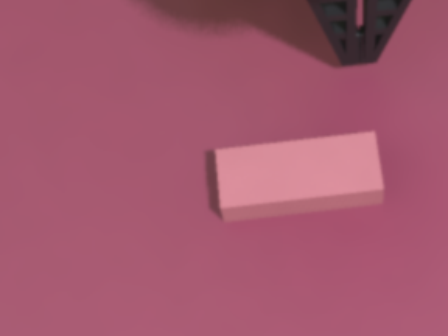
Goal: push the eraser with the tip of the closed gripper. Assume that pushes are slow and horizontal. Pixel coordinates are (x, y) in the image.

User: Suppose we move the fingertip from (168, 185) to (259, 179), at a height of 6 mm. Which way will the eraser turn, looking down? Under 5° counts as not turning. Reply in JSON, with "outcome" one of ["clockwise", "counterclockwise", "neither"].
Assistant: {"outcome": "neither"}
